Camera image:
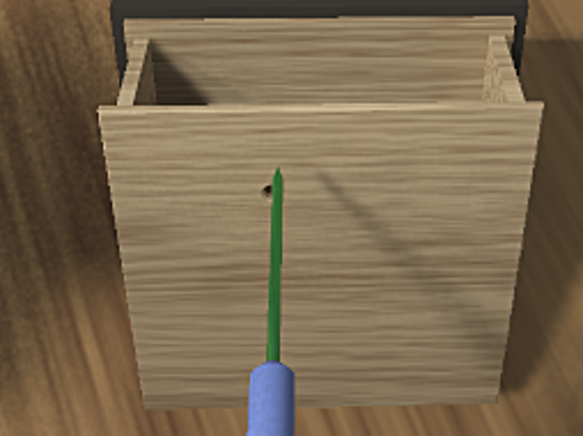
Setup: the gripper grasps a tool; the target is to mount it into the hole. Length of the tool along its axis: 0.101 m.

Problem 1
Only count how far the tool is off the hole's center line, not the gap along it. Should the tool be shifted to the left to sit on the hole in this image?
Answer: Yes
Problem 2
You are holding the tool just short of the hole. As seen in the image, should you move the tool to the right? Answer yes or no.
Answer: No
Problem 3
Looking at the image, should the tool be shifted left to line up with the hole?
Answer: Yes
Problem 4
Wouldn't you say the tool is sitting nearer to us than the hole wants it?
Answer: Yes
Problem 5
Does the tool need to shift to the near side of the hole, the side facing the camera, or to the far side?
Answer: far
